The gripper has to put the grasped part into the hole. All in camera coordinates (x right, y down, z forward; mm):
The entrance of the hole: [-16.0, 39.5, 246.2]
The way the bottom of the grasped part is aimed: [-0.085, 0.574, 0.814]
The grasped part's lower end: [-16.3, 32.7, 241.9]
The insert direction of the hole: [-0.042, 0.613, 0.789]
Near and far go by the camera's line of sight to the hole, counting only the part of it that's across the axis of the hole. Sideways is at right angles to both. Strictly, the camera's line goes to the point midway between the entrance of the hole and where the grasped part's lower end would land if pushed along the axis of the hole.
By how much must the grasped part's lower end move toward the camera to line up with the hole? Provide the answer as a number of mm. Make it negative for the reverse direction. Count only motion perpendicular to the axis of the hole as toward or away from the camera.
+2.7

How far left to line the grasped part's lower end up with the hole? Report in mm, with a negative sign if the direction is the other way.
-0.4

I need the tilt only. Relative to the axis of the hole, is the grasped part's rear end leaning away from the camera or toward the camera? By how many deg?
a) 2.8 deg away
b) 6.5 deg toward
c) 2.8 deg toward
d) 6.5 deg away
c

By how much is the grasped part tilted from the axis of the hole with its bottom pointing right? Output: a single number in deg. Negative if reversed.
-2.4
